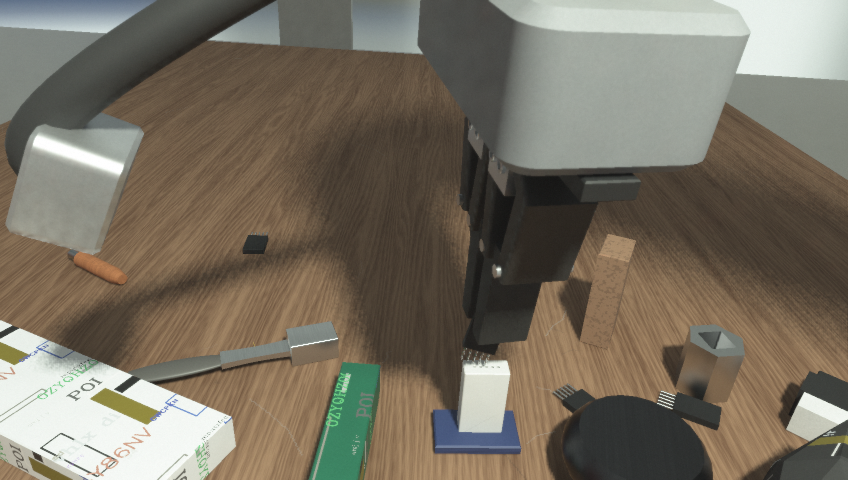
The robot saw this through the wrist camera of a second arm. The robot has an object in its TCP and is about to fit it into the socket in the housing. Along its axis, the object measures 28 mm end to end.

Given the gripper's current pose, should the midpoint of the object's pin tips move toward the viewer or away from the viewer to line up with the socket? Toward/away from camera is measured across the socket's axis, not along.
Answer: away
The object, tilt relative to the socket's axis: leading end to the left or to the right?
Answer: left
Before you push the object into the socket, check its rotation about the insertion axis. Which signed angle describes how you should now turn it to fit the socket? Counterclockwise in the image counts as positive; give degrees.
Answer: +6°
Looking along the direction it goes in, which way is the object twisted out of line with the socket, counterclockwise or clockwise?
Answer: It's twisted 6° clockwise out of line.
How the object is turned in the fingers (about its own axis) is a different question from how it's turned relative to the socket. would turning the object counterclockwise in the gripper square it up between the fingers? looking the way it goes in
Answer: yes
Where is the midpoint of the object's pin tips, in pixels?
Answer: (472, 361)
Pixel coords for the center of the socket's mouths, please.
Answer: (486, 366)
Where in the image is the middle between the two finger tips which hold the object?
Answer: (493, 322)
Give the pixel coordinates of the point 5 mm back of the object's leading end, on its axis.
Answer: (476, 352)
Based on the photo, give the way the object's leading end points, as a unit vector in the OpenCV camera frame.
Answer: [-0.27, 0.83, 0.49]
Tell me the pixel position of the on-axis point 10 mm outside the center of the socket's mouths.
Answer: (488, 347)
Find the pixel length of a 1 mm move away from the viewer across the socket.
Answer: 1.5
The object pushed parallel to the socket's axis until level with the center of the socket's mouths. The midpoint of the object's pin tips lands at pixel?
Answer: (472, 366)
